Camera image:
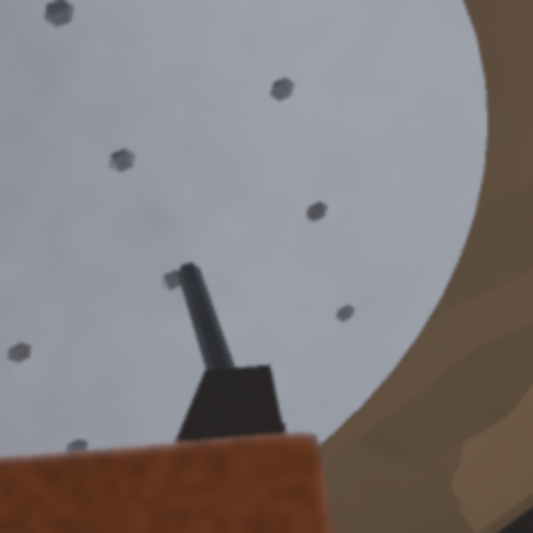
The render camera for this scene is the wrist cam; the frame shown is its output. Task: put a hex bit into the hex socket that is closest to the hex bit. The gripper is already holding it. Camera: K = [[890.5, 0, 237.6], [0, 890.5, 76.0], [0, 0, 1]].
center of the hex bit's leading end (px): (188, 271)
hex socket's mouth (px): (172, 280)
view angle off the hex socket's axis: 43°
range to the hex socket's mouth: 16.0 cm
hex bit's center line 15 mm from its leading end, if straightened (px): (218, 333)
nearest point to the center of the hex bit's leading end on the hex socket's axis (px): (183, 303)
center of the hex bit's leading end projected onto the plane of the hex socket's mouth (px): (177, 249)
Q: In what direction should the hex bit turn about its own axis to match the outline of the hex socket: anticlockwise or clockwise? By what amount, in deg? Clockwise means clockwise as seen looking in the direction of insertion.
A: Unclear from this view: probably between 10° clockwise and 22° anticlockwise. I'd look again from closer, or from another side.
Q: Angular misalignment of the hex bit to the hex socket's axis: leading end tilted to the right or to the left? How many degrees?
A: 4° right
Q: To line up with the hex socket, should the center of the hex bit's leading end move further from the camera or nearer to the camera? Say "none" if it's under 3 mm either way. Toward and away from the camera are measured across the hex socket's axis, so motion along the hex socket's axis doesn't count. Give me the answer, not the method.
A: further
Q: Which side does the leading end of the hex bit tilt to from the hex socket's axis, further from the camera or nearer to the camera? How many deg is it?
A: 16° further
